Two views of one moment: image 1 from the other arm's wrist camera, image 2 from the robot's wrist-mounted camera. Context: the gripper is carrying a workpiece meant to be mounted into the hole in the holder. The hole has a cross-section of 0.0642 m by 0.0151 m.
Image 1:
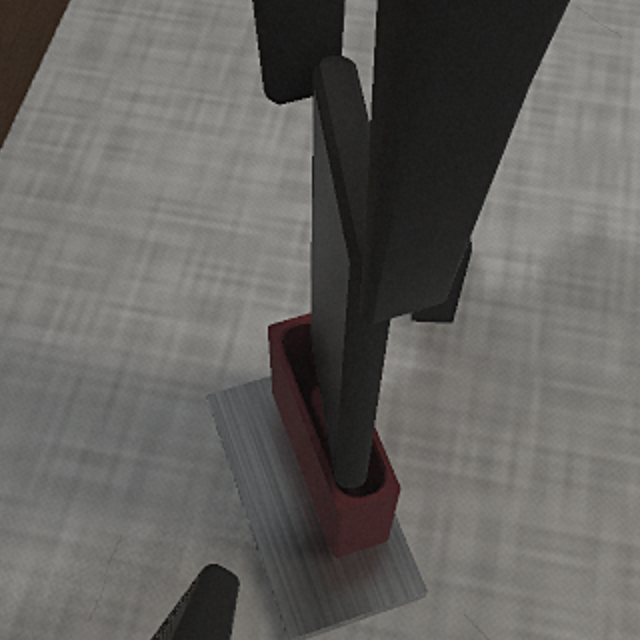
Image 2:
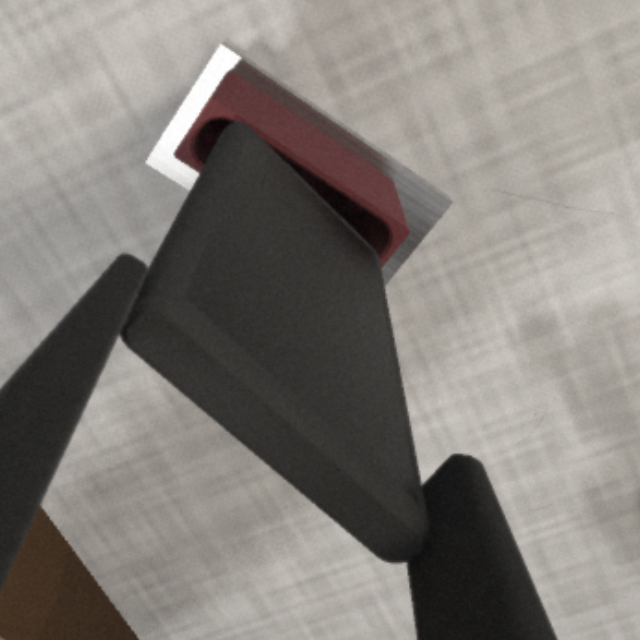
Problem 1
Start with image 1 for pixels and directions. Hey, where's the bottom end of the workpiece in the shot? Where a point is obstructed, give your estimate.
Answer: (337, 404)

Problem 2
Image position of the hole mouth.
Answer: (331, 404)

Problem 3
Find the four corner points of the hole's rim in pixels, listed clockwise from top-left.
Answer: (276, 330), (320, 317), (390, 485), (343, 501)

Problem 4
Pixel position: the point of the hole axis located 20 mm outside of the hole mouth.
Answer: (333, 373)

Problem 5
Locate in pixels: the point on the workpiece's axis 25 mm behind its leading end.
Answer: (340, 362)

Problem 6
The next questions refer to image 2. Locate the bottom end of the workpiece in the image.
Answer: (301, 199)

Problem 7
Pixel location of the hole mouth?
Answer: (293, 193)

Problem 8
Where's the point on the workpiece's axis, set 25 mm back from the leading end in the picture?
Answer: (299, 232)

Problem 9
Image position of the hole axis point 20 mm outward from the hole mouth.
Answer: (291, 219)

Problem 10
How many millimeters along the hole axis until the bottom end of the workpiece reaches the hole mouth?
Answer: 4 mm

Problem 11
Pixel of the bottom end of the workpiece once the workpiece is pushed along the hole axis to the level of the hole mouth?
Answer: (302, 195)

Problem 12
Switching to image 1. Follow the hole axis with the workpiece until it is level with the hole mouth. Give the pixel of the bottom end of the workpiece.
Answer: (336, 409)

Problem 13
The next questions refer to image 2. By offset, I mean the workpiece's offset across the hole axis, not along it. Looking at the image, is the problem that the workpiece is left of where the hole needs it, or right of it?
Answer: It's right of it.

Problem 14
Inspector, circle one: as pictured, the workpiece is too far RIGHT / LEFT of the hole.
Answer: Right

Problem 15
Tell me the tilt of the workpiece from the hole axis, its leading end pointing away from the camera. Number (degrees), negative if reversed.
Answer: +1

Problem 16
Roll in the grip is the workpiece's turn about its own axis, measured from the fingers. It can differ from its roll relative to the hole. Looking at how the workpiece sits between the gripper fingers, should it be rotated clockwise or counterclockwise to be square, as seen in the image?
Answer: Counterclockwise

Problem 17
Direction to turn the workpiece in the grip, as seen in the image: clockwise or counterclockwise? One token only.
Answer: counterclockwise

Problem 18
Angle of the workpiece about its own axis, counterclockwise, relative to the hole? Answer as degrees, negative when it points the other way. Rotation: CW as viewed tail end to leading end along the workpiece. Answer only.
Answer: -11

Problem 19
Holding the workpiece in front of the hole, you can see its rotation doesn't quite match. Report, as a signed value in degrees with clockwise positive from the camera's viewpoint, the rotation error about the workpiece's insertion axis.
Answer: +11 degrees

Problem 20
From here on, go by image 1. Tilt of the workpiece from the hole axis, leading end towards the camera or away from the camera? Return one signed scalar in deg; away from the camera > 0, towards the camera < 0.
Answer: -1
